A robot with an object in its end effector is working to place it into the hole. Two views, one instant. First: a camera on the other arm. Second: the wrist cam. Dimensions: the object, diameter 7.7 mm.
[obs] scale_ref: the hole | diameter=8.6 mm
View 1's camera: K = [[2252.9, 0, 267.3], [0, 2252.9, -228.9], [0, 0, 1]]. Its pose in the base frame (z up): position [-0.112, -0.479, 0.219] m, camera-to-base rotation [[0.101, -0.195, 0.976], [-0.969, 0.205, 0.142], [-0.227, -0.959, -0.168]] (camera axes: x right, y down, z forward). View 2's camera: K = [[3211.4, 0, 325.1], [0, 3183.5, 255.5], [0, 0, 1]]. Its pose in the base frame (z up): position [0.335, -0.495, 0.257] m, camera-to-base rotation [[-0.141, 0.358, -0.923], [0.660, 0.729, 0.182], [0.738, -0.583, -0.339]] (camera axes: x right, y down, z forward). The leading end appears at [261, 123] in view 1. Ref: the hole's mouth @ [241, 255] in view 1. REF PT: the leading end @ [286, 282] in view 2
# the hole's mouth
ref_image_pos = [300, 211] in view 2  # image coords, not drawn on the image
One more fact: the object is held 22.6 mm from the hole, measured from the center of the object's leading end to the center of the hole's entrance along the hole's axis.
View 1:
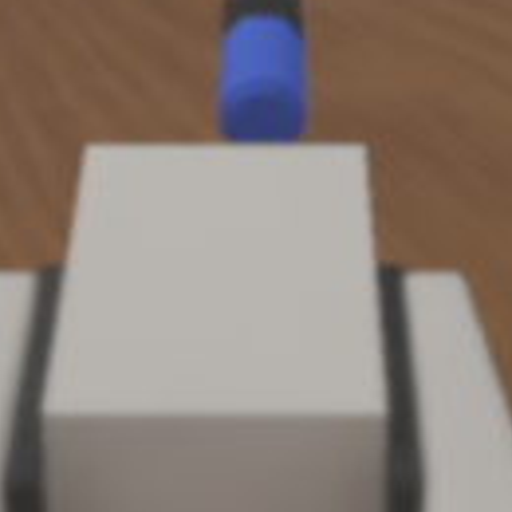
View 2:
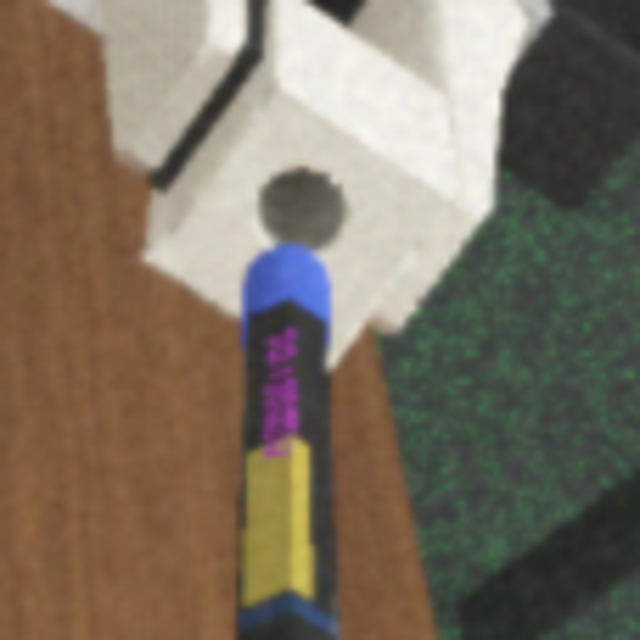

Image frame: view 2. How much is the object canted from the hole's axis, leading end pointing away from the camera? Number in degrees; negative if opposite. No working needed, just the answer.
0
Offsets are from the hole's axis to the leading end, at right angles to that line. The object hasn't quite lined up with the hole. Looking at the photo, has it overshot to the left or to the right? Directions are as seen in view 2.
It has overshot to the left.
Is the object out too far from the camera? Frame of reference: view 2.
No
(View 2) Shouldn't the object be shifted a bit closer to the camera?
No
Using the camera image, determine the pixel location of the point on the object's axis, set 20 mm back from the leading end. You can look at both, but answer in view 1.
[262, 26]
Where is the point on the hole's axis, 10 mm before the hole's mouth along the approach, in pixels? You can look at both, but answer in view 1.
[243, 191]
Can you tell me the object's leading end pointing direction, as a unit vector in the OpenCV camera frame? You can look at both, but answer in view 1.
[0.00, 0.32, -0.95]
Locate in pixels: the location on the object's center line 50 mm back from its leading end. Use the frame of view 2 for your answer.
[286, 503]
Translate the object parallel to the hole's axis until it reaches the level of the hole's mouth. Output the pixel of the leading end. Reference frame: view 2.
[286, 205]
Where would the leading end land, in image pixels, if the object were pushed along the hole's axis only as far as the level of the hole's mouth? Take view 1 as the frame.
[260, 257]
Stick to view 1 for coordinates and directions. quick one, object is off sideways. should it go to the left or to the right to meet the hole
to the left
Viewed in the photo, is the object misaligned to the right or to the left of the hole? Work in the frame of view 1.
Right
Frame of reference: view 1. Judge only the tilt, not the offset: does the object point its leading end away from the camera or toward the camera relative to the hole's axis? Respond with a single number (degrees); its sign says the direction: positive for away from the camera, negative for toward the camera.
0
